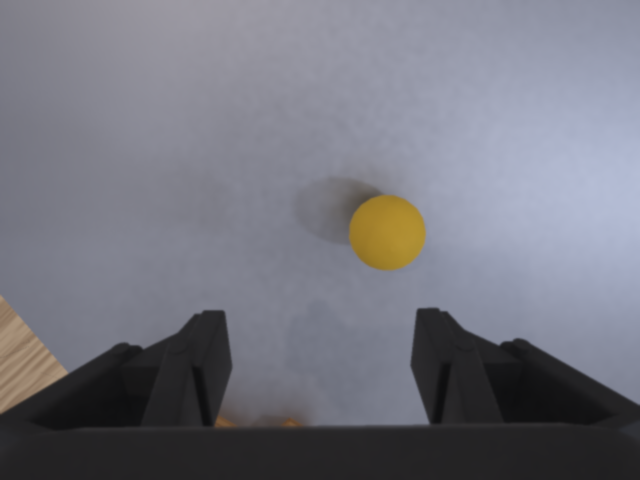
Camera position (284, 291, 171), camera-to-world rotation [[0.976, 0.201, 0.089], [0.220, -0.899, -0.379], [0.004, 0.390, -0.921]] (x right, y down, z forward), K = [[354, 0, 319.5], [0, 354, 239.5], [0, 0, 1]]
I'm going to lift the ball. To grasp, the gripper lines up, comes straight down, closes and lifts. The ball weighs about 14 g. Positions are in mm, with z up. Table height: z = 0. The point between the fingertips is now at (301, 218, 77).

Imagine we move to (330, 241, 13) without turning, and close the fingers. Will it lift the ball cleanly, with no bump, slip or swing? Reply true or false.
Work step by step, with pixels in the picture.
Open fingertips: (327, 224) and (453, 223)
Their height above the table: 13 mm
Way in: clear.
The fingers overlap it by 22 mm from their tips.
Width at the pads: 34 mm
Once gripped, the pads press on it head-on.
Weight: about 14 g
Center of mass: (386, 232), 3 mm horizontally from the middle of where it's gripped
The pads can hold that.
Answer: true

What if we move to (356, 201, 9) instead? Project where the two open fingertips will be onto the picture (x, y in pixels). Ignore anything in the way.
(356, 299) and (468, 297)

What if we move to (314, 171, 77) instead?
(248, 443) and (405, 441)

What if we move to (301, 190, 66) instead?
(227, 378) and (382, 376)

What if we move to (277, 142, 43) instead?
(176, 407) and (298, 406)

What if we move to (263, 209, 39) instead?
(157, 282) and (299, 280)

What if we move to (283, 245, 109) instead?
(125, 321) and (410, 318)

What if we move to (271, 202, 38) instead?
(176, 298) and (313, 296)
